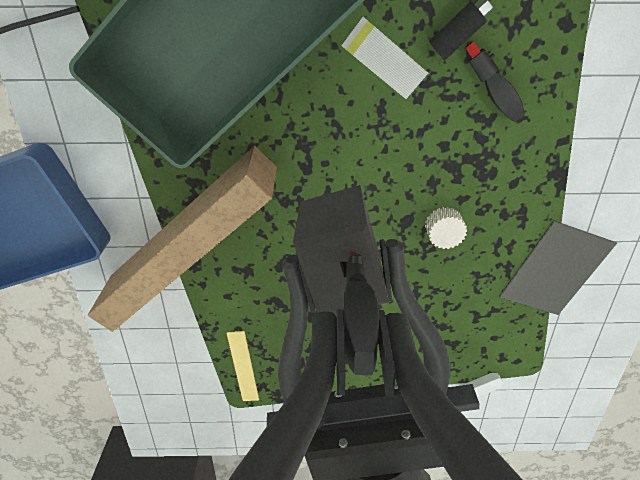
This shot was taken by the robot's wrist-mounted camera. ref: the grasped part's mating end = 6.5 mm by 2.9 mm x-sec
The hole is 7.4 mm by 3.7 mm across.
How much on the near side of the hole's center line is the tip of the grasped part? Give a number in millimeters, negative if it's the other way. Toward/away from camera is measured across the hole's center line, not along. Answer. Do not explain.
4.6
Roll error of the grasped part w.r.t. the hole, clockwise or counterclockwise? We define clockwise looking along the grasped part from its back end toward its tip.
clockwise
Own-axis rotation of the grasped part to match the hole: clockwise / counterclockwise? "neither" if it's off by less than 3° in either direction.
counterclockwise
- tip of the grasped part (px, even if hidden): (354, 257)
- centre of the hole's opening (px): (346, 268)
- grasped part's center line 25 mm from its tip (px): (357, 289)
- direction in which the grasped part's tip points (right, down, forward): [0.02, -0.40, 0.92]
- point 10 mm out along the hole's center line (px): (346, 280)
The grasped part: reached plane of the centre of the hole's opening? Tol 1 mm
yes
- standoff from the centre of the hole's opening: 0.2 mm
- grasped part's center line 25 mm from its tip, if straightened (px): (357, 289)
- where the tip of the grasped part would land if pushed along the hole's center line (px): (354, 257)
